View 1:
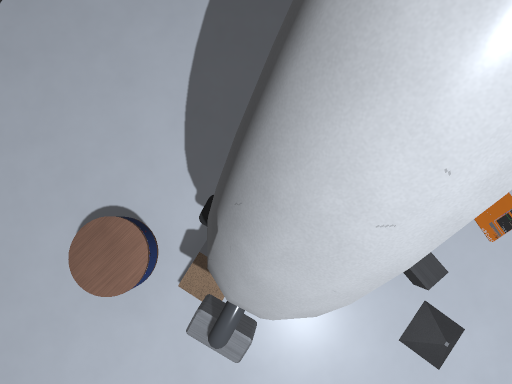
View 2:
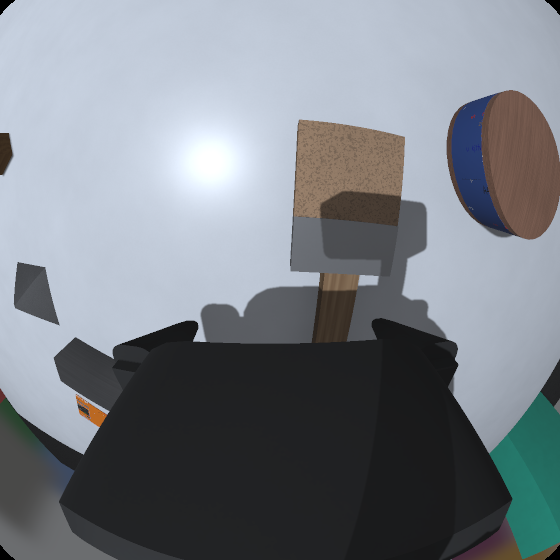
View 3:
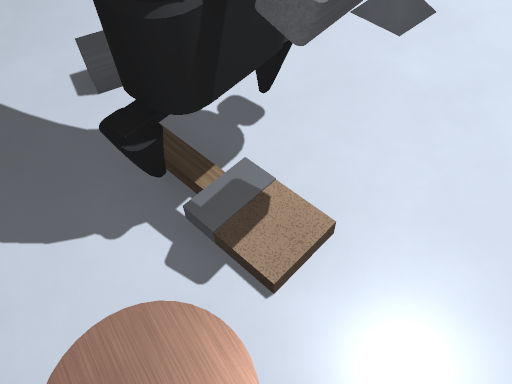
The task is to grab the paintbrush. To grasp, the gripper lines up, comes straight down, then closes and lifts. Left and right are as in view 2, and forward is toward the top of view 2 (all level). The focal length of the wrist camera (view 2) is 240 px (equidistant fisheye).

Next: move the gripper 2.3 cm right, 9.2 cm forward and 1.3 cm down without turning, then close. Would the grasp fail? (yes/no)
no

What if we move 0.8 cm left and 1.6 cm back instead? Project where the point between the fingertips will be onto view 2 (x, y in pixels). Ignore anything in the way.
(270, 351)

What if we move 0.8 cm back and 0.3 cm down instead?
(284, 336)
